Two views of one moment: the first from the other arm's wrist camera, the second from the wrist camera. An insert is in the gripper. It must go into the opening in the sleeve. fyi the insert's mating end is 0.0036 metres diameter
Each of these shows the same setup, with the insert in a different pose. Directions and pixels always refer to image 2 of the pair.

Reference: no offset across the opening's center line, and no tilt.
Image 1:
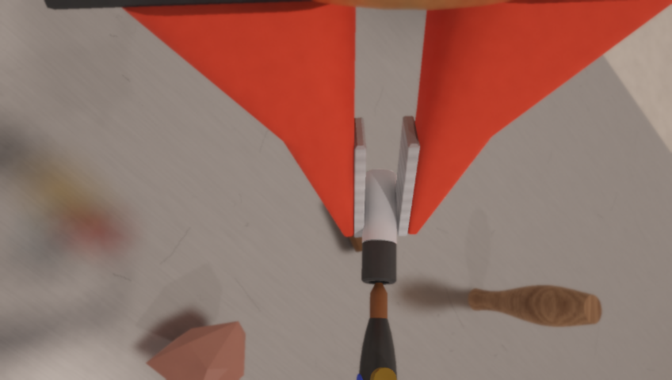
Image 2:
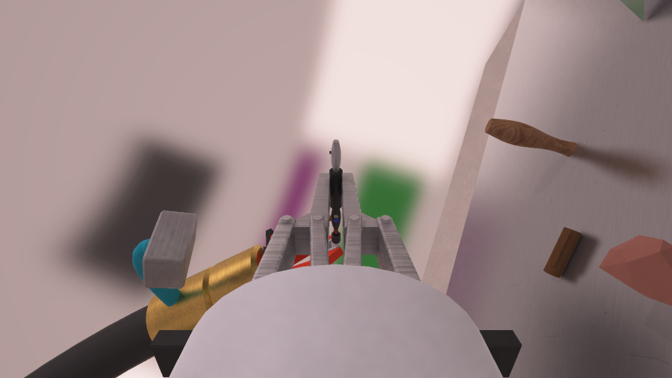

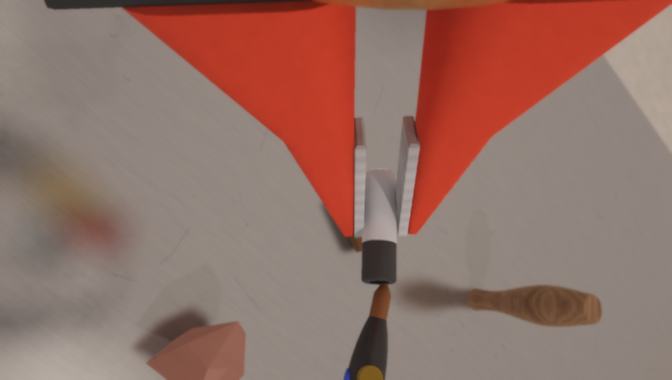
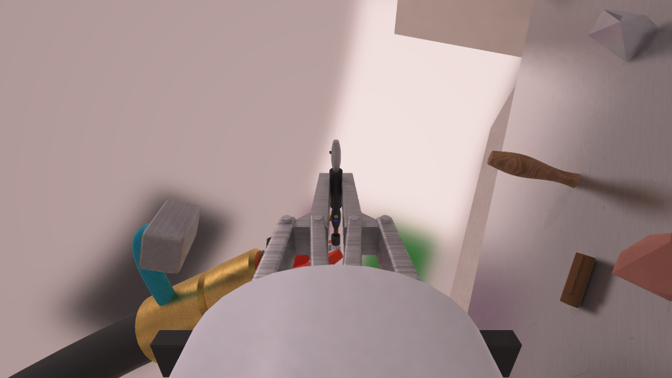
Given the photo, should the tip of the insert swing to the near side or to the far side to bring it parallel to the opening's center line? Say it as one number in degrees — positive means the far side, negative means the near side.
-11
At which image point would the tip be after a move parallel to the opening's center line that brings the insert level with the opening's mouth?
(335, 234)
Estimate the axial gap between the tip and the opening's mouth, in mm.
0.3 mm

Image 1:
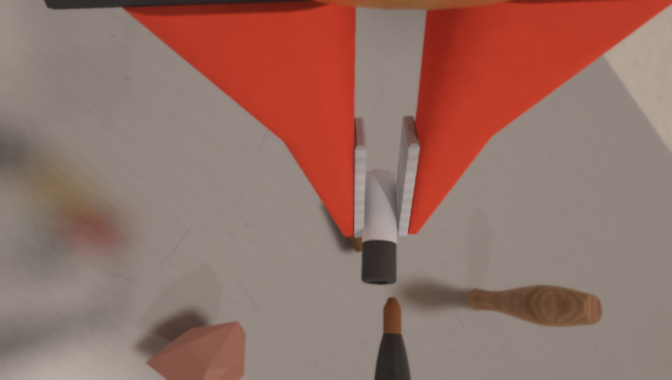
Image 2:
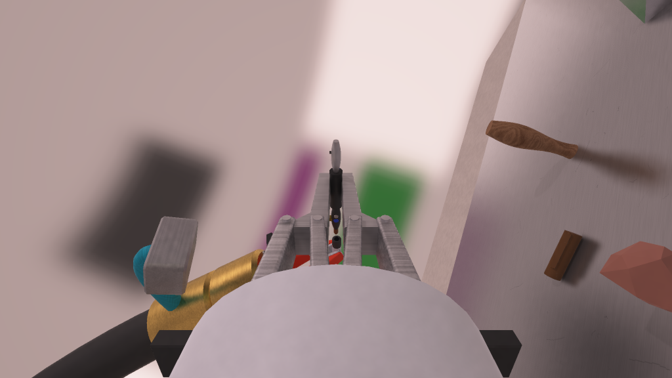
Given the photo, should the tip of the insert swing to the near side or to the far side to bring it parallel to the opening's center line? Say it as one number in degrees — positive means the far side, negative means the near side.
0
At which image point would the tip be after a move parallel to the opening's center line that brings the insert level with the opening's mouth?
(335, 236)
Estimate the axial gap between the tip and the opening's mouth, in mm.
3.0 mm

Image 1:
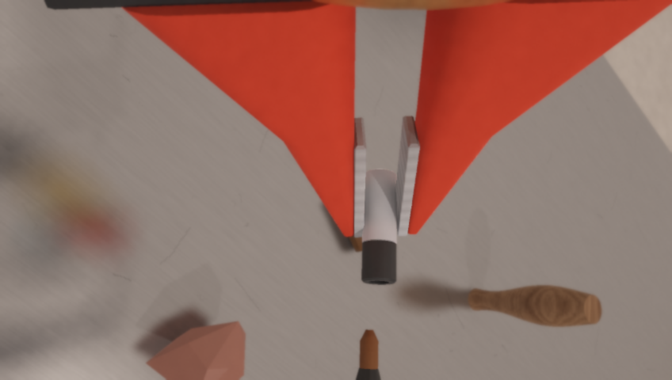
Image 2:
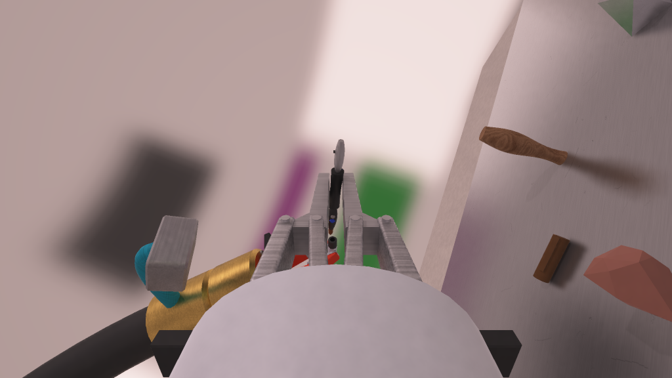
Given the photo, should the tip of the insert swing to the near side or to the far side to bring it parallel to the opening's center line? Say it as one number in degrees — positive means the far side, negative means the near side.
1
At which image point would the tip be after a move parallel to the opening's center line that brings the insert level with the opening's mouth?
(330, 241)
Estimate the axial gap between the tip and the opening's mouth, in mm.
9.6 mm
